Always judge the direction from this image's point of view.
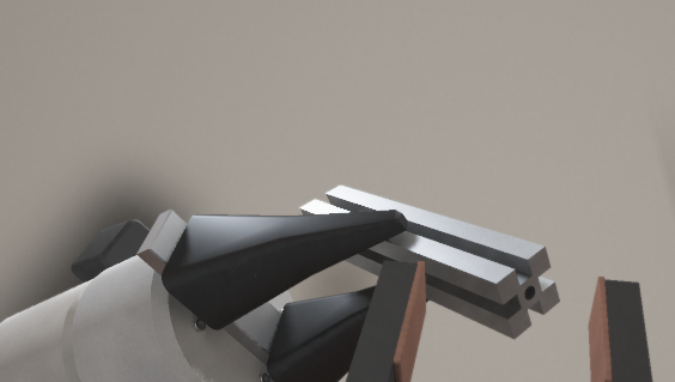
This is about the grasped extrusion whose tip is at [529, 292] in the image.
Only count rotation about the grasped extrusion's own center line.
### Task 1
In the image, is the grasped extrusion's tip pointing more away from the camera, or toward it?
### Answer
Toward
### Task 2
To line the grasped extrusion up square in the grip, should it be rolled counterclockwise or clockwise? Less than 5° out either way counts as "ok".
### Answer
Counterclockwise
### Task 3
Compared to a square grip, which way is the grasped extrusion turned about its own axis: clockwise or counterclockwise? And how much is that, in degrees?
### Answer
Clockwise, 15°
